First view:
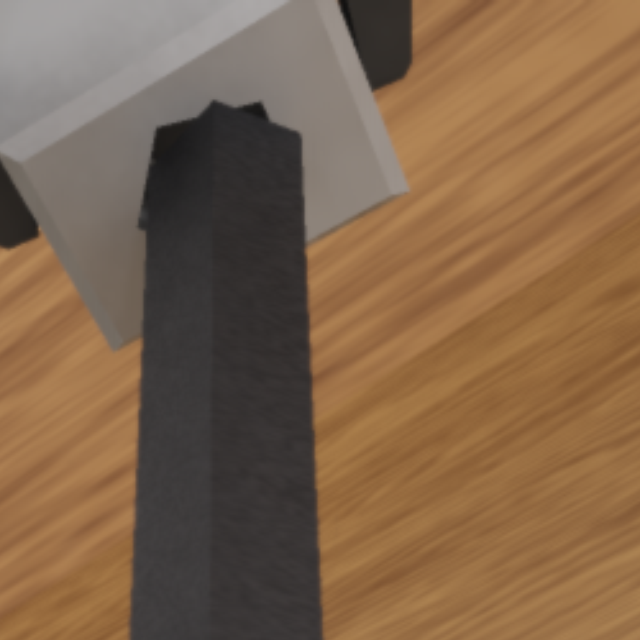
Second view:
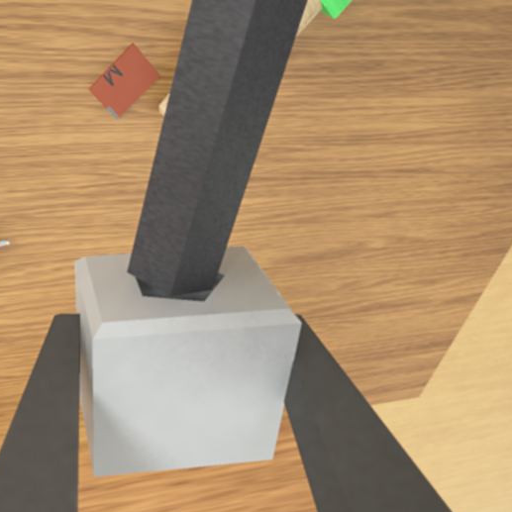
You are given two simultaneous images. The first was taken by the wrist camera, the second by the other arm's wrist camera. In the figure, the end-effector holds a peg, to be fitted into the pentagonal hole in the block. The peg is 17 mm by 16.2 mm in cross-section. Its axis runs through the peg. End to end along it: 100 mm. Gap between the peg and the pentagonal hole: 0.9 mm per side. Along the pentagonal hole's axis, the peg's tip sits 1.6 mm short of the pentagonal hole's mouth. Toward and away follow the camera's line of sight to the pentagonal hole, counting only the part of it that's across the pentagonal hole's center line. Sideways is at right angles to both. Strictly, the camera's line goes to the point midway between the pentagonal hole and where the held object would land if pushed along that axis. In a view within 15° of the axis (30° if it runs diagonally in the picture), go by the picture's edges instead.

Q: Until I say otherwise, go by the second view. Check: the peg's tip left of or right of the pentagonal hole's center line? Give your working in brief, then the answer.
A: Leading end at [169, 274], pentagonal hole at [176, 278]
Gap along the axis ≈ 1.6 mm
Pushed straight in, it lands at [169, 282]
Its miss has a component of 7.3 px left
Scale that way ≈ 5.05 px/mm
Offset = 7.3 / 5.05 = 1.4 mm
So: left
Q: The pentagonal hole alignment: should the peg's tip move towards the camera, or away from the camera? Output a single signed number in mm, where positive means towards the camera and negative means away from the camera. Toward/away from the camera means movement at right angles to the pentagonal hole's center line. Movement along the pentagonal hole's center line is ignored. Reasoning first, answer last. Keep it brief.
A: The second view: leading end at [169, 274], pentagonal hole at [176, 278]
The first view: leading end at [228, 173], pentagonal hole at [215, 183]
Let g be the gap along the axis, d the offset away from the second view's camera, and s the offset to the right in the second view
s ≈ -1.4 mm
In the second view it looks 0.7 mm out along the axis: 0.88 g + 0.48 d = 0.7
In the first view it looks -0.3 mm out along the axis: 0.5 g + 0.85 d - 0.14 s = -0.3
Solving: g = 1.6 mm, d = -1.5 mm
So: -1.5
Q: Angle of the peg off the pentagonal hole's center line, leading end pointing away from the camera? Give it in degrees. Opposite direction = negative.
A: -3
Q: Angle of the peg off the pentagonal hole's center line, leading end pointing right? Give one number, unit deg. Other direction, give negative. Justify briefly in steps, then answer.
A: Leading end at [169, 274]
30 mm back along its center line: [213, 120]
If it were straight, that would be at [180, 118]
The difference has a component of 33.0 px right
At about 5.91 px/mm, that's 33.0 / 5.91 = 5.6 mm
Its back end leans asin(5.6 / 30) = 11° that way, so its leading end points left
So: -11
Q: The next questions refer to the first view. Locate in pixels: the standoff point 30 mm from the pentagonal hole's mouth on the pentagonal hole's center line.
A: [266, 329]
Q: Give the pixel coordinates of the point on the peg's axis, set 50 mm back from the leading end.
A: [229, 477]
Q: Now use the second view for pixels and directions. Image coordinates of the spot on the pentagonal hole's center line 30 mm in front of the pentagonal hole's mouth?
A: [188, 126]
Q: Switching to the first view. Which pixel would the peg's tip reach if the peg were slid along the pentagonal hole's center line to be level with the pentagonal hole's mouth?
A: [226, 166]
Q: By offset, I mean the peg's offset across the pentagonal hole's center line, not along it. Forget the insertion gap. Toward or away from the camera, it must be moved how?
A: Away from the camera
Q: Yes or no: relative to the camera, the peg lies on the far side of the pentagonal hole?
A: No
